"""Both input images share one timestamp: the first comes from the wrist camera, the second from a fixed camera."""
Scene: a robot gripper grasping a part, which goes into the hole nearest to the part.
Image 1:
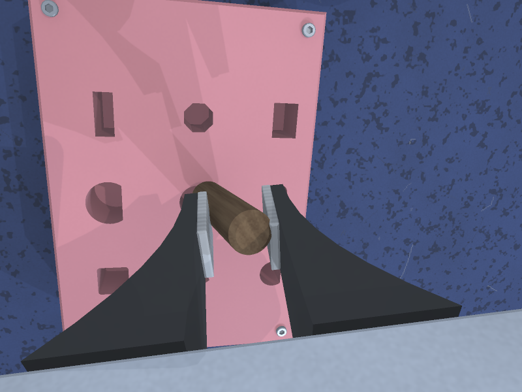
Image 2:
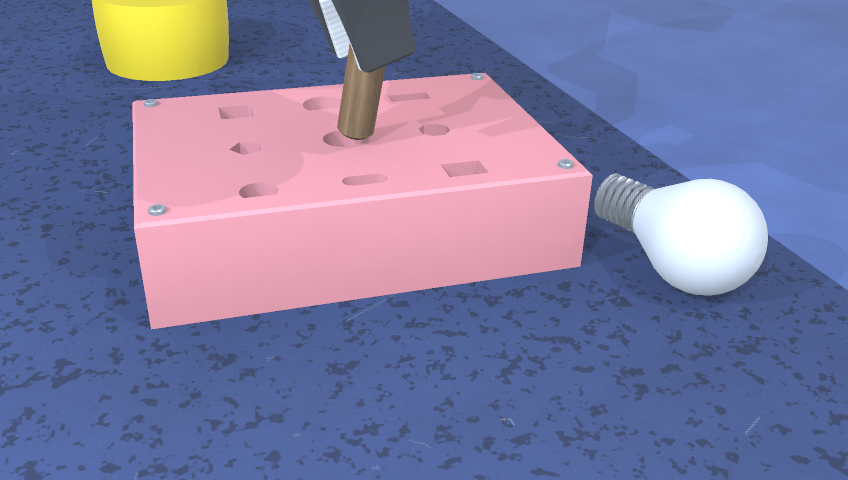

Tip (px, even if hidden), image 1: (207, 196)
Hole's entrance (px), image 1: (197, 202)
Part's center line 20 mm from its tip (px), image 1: (223, 210)
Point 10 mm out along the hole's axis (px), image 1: (199, 213)
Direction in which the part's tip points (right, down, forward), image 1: [-0.35, -0.18, 0.92]
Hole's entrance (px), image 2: (343, 138)
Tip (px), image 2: (354, 132)
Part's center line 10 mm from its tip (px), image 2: (360, 101)
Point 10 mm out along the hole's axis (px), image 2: (342, 105)
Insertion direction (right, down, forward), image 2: [-0.02, 0.86, 0.50]
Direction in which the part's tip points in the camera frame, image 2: [-0.19, 0.79, 0.58]
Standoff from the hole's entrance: 2.7 mm
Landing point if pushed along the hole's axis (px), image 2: (355, 141)
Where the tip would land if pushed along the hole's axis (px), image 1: (206, 194)

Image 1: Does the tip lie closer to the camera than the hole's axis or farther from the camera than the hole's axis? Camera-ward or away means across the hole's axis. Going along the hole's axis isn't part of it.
Closer

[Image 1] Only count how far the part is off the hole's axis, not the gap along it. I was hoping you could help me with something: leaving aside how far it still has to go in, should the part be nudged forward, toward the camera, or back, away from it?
back

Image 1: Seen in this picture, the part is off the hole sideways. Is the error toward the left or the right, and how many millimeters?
Toward the right, 3.3 mm

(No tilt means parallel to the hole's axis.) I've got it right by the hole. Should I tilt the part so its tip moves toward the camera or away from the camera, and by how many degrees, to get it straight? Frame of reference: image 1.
Tip toward the camera, 6°

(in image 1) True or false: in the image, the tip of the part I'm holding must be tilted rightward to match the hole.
True

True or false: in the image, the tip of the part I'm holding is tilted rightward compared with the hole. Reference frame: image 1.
False

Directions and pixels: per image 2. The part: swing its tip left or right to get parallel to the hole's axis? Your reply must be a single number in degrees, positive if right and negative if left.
9

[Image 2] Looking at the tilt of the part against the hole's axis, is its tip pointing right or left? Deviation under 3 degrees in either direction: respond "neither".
Left
